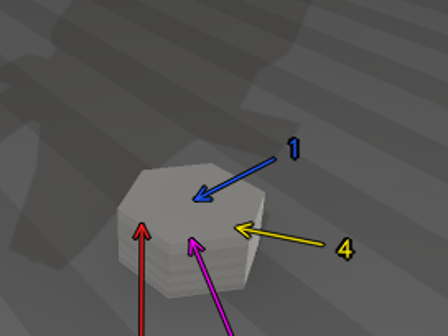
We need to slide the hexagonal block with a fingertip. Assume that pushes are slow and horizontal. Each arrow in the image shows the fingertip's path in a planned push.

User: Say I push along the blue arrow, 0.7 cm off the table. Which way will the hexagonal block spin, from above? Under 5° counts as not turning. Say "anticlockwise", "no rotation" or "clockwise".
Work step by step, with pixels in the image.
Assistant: The push goes from (273, 159) to (195, 199).
In the image, it goes mostly left.
The center of mass is at (191, 227). Projected to the push's height, it's at (190, 232).
The push's line passes above the center of mass.
Pushing left, above the center of mass, turns it counterclockwise.
Answer: anticlockwise
